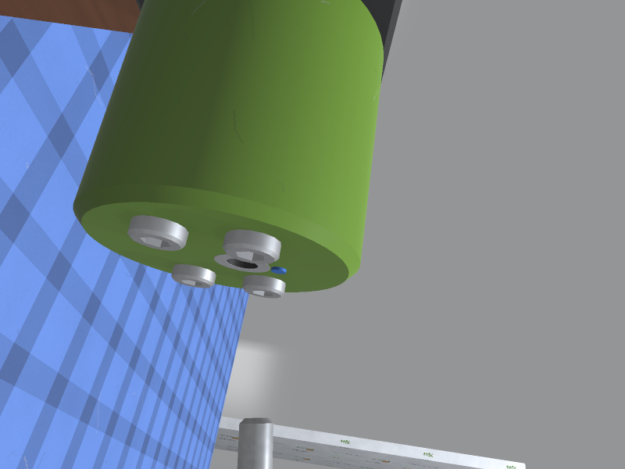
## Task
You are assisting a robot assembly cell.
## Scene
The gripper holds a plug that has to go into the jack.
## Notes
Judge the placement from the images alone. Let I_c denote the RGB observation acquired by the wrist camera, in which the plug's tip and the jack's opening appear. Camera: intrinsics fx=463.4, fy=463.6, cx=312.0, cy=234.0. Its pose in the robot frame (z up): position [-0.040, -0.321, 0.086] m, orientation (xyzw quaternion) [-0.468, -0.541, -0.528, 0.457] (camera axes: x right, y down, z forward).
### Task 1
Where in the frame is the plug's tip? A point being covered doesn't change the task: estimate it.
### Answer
(256, 418)
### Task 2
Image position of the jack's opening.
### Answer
(242, 263)
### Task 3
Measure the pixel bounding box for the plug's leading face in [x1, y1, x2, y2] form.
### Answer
[244, 417, 268, 418]
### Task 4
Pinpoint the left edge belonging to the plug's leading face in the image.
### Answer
(244, 418)
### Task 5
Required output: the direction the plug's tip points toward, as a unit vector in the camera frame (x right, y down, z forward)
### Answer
[-0.01, -0.93, 0.38]
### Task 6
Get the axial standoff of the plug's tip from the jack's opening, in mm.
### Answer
18.5 mm
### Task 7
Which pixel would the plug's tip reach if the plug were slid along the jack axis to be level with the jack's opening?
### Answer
(282, 268)
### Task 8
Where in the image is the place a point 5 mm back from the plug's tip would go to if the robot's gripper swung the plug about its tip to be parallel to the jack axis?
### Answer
(248, 464)
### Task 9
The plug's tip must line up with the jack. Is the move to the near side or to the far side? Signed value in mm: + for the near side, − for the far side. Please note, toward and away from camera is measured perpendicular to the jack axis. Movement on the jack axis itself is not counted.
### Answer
-0.9
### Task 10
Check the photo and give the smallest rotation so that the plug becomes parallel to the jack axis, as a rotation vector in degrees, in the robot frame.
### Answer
[3, 8, 2]
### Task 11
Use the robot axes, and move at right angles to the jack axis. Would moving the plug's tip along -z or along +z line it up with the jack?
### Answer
-z
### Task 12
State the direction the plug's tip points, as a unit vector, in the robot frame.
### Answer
[-0.92, 0.37, -0.15]
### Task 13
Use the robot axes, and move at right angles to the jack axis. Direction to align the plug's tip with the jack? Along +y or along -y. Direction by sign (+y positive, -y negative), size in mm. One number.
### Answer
0.3
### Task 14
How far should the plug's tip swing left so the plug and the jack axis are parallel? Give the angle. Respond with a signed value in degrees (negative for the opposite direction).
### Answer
-8
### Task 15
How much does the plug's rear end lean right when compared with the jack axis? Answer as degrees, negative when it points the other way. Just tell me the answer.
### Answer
8
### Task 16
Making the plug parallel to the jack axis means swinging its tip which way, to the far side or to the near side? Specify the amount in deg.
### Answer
near side, 3 degrees
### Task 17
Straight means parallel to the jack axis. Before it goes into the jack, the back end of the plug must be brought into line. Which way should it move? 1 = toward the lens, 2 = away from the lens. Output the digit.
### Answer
2
